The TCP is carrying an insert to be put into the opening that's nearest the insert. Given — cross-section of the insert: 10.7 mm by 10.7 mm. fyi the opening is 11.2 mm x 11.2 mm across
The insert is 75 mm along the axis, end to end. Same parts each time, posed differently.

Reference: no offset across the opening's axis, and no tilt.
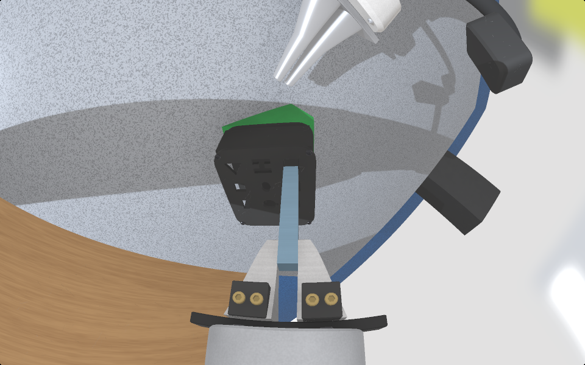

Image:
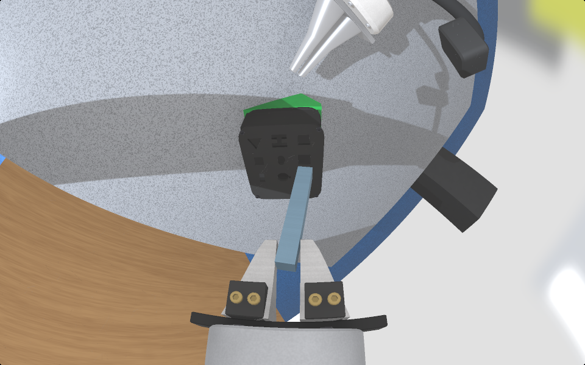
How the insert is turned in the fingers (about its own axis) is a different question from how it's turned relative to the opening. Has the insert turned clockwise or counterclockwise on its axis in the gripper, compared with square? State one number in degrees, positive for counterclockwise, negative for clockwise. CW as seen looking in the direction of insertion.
0
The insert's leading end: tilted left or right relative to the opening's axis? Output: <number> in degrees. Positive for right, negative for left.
9
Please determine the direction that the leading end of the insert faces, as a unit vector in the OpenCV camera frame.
[0.18, -0.70, 0.69]

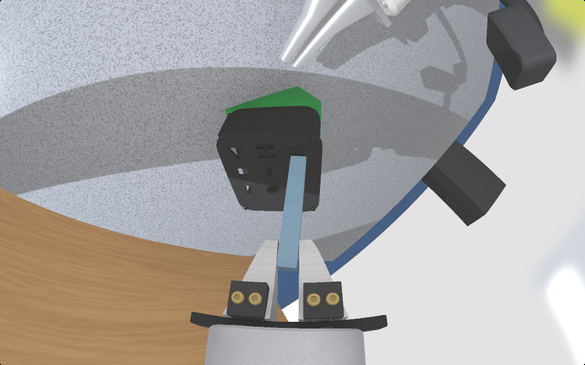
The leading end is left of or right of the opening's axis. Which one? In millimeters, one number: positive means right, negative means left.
2
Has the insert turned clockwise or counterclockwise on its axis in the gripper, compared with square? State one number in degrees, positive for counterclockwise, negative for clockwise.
-1
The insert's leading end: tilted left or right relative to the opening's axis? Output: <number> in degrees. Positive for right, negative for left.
2
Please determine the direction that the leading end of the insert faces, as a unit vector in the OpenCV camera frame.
[0.10, -0.83, 0.55]

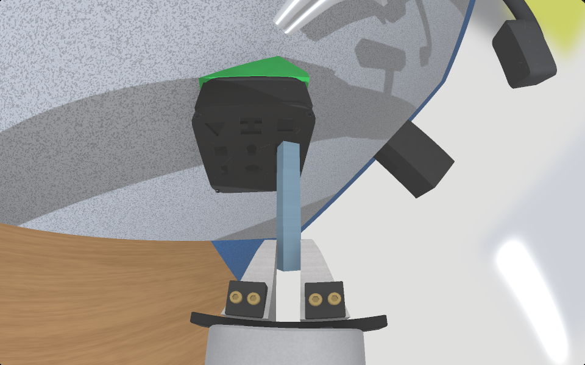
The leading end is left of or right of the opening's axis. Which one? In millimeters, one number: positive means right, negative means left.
-1
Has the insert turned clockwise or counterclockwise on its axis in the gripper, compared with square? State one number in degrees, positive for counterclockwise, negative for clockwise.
-27
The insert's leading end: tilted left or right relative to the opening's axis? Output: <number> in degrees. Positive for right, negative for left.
8
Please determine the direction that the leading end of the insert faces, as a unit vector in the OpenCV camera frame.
[-0.01, -0.97, 0.26]

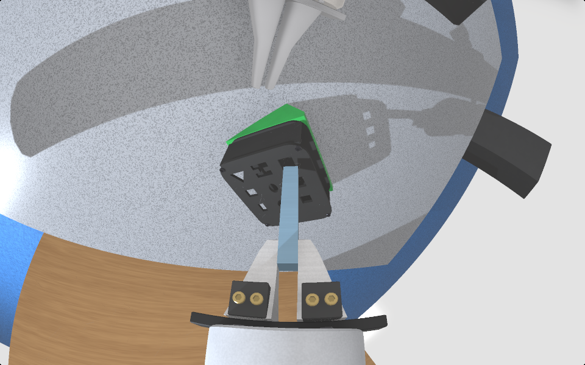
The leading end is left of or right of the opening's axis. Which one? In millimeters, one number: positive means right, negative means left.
4
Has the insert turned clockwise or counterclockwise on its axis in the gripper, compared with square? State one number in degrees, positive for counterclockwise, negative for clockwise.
0
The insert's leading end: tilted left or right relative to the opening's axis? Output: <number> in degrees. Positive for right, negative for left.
-3
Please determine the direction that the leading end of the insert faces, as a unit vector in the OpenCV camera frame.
[0.02, -0.71, 0.71]

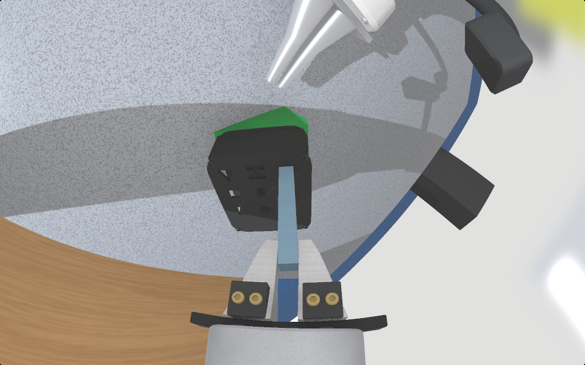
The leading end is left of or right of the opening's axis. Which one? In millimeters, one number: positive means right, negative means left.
0
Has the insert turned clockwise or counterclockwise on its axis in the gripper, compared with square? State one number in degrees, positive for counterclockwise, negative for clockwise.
0
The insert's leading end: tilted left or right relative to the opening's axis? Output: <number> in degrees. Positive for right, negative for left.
0
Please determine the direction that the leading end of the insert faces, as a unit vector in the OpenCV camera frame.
[-0.03, -0.70, 0.71]
